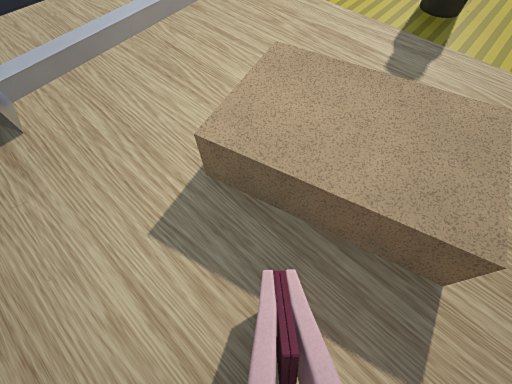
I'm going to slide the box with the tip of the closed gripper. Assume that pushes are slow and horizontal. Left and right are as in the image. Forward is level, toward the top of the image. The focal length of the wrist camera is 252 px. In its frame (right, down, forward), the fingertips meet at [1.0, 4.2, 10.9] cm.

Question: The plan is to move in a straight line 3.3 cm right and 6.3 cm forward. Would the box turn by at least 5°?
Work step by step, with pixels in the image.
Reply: The push goes from [278, 288] to [332, 169].
In the image, it goes mostly up.
The center of mass is at [347, 145]. Projected to the push's height, it's at [343, 153].
The push's line passes through the center of mass.
Pushing up, through the center of mass, slides it with almost no turn.
Answer: No.

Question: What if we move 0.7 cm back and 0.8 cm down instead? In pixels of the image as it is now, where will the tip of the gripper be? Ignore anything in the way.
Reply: [277, 307]
